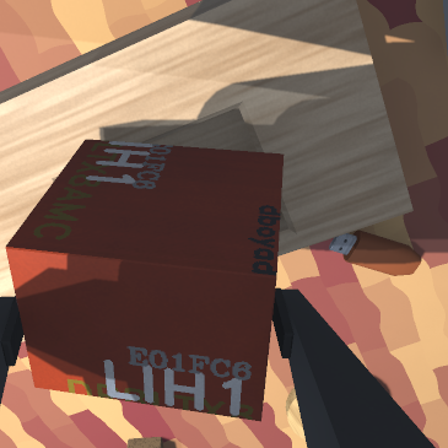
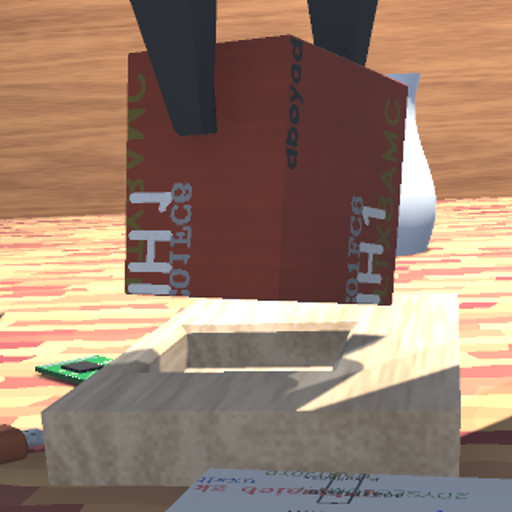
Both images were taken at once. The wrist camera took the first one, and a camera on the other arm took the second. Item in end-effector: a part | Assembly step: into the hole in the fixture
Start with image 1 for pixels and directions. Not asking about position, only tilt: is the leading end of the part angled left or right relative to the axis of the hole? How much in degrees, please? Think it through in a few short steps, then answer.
Leading end at (182, 211)
50 mm back along its center line: (143, 330)
If it were straight, that would be at (181, 331)
The difference has a component of 38.2 px left
At about 4.47 px/mm, that's 38.2 / 4.47 = 8.5 mm
Its tail end leans asin(8.5 / 50) = 10° that way, so its leading end points right
Answer: Right, 10°

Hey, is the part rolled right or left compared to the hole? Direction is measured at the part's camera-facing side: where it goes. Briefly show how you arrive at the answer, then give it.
Across its leading end, its midline runs from (92, 202) to (277, 219)
Matched to the hole, that would run from (102, 233) to (272, 186)
So it's rolled about 24° right
Answer: Right

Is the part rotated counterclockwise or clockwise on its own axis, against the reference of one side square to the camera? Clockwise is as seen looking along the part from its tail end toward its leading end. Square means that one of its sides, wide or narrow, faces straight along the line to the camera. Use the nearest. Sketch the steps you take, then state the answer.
Across its leading end, its midline runs from (92, 202) to (277, 219)
Square to the camera, that would run from (93, 181) to (271, 240)
So it's rolled about 15° counterclockwise
Answer: Counterclockwise

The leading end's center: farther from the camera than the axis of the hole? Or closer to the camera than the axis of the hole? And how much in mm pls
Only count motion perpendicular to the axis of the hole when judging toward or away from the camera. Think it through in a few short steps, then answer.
Image 1: leading end at (182, 211), hole at (177, 207)
Image 2: leading end at (264, 300), hole at (249, 344)
Let g be the gap along the axis, d the offset away from image 1's camera, and s the offset to the right in image 1
s ≈ 1.4 mm
In image 1 it looks 1.1 mm out along the axis: 0.53 g + 0.85 d - 0.01 s = 1.1
In image 2 it looks 10.7 mm out along the axis: 0.98 g + 0.1 d - 0.15 s = 10.7
Solving: g = 11.7 mm, d = -6.0 mm
Answer: Closer, 6.0 mm

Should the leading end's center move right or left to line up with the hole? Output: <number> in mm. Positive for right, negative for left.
-1.4

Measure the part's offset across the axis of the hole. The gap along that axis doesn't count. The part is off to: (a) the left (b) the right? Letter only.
b
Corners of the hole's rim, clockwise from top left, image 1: (60, 181), (239, 109), (289, 232), (127, 287)
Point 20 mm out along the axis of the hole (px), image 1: (177, 243)
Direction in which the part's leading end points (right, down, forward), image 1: [0.18, -0.52, 0.84]
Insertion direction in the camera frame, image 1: [0.01, -0.52, 0.85]
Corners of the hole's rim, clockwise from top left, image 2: (129, 370), (186, 326), (350, 322), (328, 368)
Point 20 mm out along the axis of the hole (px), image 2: (245, 264)
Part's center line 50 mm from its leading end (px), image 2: (273, 83)
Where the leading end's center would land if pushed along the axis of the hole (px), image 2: (265, 347)
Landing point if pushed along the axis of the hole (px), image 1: (182, 191)

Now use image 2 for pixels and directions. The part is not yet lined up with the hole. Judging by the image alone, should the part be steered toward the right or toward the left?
Toward the left

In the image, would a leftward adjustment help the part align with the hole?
Yes
